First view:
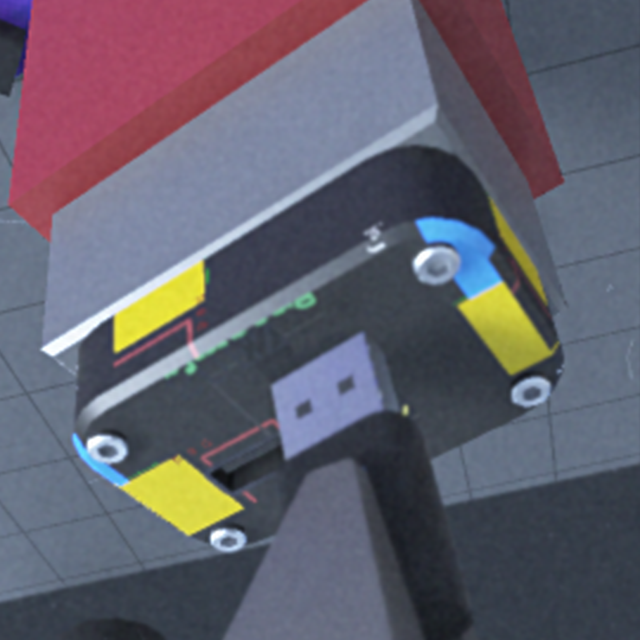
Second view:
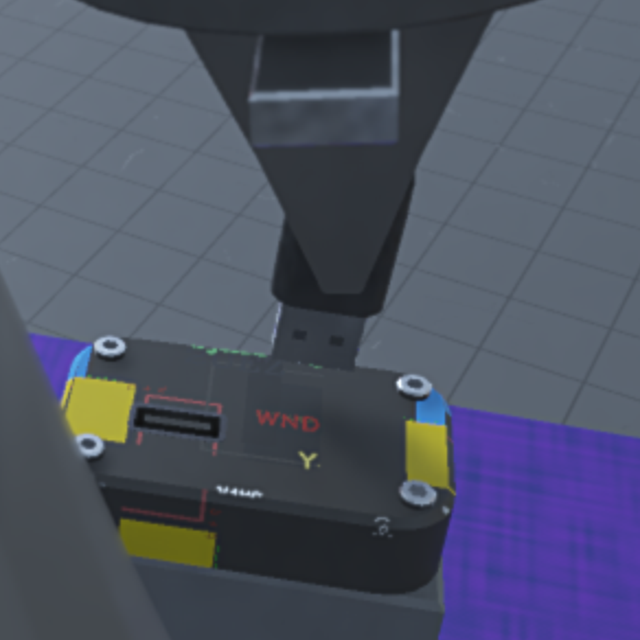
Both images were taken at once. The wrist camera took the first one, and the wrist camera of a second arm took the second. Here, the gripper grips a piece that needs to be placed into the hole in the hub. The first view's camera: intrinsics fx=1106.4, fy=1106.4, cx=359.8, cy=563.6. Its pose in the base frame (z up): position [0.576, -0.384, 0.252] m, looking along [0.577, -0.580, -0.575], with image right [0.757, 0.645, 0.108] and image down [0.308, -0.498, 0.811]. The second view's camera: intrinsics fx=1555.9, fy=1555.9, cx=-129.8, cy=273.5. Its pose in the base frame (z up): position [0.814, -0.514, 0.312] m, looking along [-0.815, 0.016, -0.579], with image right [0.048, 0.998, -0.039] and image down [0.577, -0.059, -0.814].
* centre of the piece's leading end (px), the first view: (327,368)
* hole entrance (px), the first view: (259,462)
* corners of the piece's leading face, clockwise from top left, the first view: (269,384), (363,329), (384,352), (293,405)
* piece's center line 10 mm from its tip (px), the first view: (343,439)
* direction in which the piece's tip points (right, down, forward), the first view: [-0.19, -0.82, 0.54]
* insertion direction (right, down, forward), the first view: [-0.11, -0.81, 0.58]
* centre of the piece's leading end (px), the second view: (312,356)
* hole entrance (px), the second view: (177,422)
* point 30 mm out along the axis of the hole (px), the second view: (193,254)
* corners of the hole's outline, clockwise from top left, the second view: (136,405), (221,417), (218,439), (132,427)
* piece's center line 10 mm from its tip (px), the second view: (323,305)
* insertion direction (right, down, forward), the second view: [0.04, 0.81, 0.58]
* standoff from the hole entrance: 5 mm
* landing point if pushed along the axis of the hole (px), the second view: (307,383)
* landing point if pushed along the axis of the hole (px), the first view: (322,334)

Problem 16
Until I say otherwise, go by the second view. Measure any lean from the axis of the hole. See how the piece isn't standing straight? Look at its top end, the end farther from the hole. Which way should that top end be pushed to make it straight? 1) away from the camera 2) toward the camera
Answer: 1

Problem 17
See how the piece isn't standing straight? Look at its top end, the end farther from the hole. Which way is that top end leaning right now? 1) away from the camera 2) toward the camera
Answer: 2

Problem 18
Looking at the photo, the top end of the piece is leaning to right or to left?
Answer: right

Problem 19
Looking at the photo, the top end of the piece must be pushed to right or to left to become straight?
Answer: left

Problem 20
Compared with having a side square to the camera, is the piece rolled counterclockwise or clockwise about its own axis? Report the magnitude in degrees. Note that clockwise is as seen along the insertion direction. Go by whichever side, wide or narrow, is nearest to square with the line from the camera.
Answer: counterclockwise, 5.6°

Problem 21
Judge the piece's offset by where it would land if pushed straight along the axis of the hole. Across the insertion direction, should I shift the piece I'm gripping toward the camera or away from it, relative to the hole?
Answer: I should shift it toward the camera.

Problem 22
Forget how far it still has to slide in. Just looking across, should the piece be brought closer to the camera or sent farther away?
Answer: closer

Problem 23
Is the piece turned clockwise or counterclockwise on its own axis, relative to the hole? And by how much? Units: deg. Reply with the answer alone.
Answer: clockwise, 0.3°

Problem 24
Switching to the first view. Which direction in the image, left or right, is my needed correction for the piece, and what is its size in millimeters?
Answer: Left, 9 mm

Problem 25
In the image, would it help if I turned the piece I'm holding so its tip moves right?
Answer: Yes

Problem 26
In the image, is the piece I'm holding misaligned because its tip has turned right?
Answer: No

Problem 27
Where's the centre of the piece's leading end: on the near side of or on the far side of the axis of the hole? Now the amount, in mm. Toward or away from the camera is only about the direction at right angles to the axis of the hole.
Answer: near side, 20 mm
